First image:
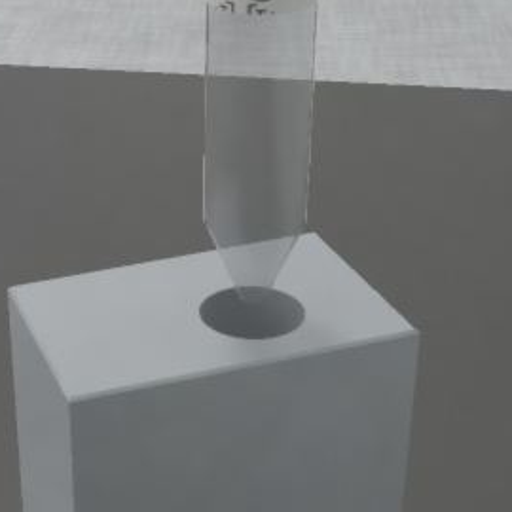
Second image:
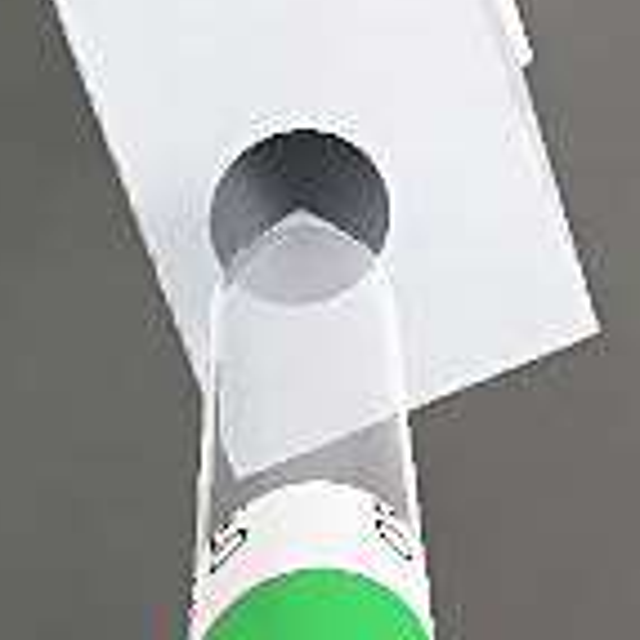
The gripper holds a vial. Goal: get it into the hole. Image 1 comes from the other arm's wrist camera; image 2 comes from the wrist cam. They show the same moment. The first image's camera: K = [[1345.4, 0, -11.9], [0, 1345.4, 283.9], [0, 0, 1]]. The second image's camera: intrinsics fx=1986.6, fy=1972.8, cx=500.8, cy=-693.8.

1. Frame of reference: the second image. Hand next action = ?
It's lined up and straight, so guide it straight in.
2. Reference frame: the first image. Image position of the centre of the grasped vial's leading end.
(252, 297)
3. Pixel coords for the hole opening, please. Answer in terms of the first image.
(251, 311)
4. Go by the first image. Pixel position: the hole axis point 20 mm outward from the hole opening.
(255, 202)
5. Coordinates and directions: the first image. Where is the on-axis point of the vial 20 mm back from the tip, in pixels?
(255, 186)
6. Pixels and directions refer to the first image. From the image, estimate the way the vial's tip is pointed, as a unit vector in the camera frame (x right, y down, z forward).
[0.07, 0.87, 0.48]
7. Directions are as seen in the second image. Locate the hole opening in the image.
(300, 217)
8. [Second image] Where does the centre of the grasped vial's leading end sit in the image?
(300, 232)
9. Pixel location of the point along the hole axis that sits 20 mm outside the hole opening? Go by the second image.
(303, 332)
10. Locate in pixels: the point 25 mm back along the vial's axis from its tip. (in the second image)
(304, 384)
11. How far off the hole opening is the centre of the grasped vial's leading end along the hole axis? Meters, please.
0.0028 m
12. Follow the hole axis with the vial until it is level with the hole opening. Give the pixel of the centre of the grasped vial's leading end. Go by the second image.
(300, 217)
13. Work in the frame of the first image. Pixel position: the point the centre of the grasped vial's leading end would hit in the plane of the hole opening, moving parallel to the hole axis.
(251, 311)
